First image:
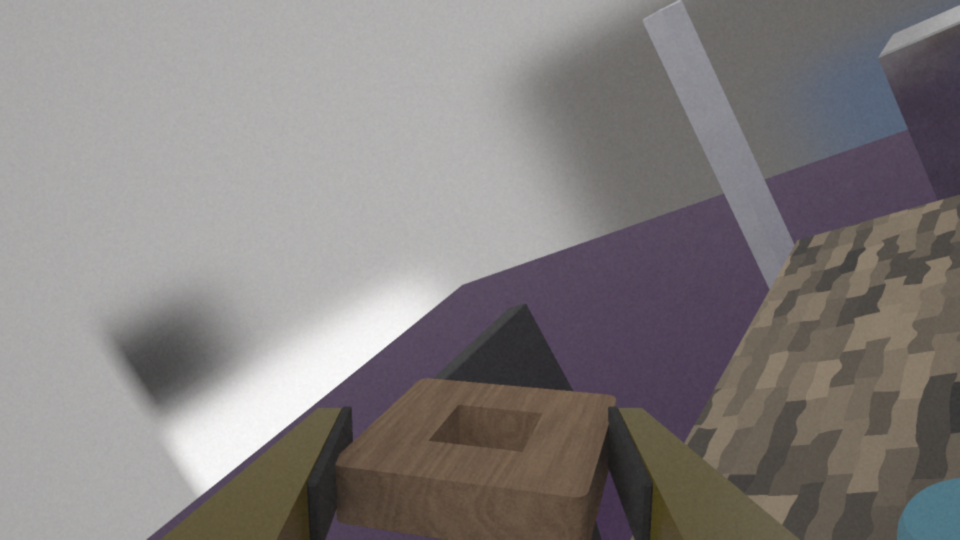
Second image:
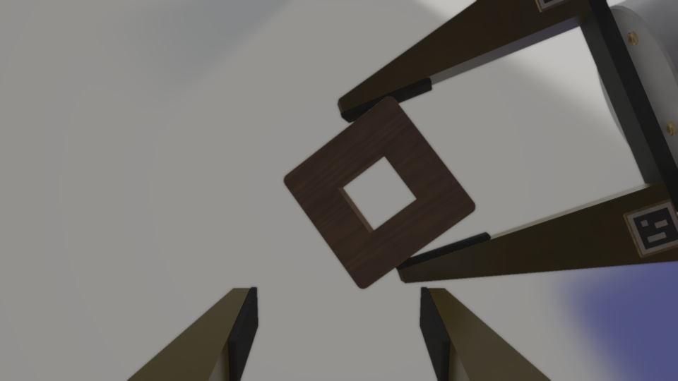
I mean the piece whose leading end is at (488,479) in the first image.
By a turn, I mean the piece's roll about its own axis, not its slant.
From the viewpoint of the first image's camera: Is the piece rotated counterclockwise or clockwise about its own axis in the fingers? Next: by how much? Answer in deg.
17° clockwise
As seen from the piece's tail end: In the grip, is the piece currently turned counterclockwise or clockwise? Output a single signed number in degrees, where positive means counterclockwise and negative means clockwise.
-17
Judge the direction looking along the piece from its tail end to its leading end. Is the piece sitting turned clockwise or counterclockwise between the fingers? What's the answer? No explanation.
clockwise
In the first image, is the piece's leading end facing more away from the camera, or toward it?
away
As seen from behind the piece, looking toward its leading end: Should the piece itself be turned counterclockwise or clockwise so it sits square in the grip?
counterclockwise
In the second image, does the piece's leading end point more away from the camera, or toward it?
toward
